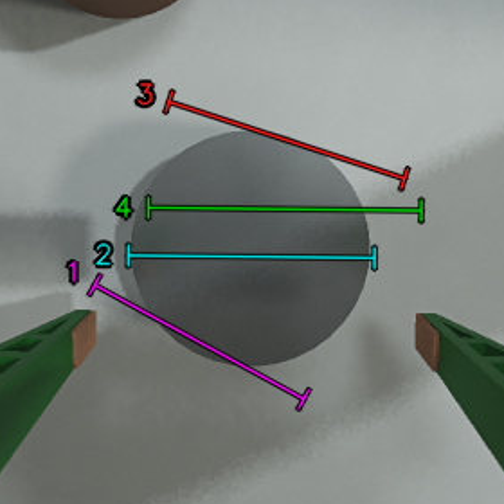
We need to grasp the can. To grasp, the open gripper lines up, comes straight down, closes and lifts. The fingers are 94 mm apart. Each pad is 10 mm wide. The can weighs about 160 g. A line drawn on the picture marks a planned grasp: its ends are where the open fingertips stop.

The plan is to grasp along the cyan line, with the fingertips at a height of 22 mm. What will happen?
It's held firmly, and lifts cleanly.
